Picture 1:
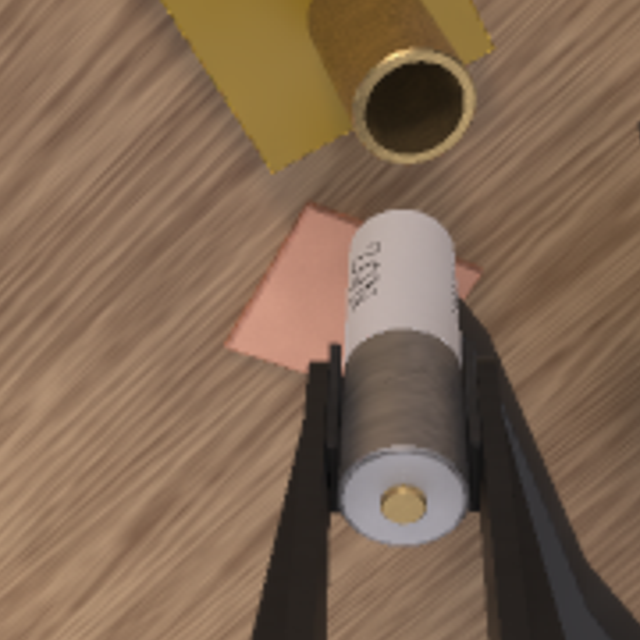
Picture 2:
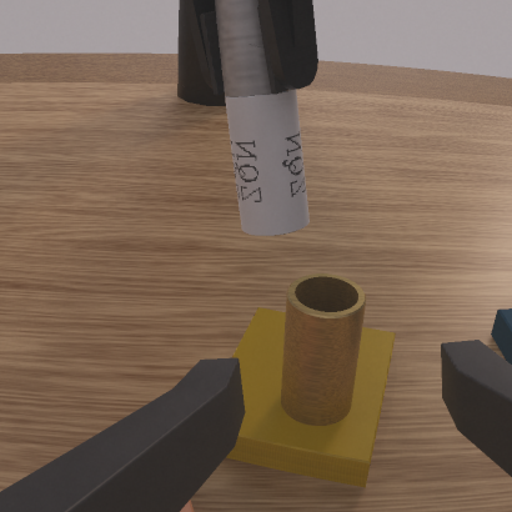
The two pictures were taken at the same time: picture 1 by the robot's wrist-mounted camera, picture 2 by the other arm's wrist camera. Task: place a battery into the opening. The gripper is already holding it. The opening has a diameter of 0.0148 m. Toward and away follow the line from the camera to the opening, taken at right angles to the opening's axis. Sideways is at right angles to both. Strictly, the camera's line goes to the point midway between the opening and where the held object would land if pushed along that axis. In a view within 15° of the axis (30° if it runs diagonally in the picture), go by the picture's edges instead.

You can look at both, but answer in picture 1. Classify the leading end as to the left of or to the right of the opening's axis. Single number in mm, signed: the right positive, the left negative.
-10.8
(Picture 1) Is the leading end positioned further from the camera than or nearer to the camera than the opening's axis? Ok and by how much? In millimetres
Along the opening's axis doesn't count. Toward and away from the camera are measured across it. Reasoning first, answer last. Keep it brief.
Picture 1: leading end at (401, 253), opening at (415, 108)
Picture 2: leading end at (275, 226), opening at (326, 293)
Let g be the gap along the axis, d the offset away from picture 1's camera, and s the offset to the right in picture 1
s ≈ -10.8 mm
In picture 1 it looks 16.1 mm out along the axis: 0.51 g + 0.86 d + 0.05 s = 16.1
In picture 2 it looks 13.0 mm out along the axis: 0.84 g - 0.54 d - 0.1 s = 13.0
Solving: g = 19.3 mm, d = 7.9 mm
Answer: 7.9 mm further
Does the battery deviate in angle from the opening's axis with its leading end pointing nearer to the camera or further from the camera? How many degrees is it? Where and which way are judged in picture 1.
7° further
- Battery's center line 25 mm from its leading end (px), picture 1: (402, 361)
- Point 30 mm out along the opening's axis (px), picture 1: (474, 215)
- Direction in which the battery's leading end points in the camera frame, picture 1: [0.02, -0.57, 0.82]
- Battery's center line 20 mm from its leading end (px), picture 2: (264, 131)
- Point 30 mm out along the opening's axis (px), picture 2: (339, 174)
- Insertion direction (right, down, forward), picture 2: [-0.10, 0.88, 0.47]
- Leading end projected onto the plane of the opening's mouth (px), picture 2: (272, 302)
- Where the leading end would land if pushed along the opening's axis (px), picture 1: (370, 184)
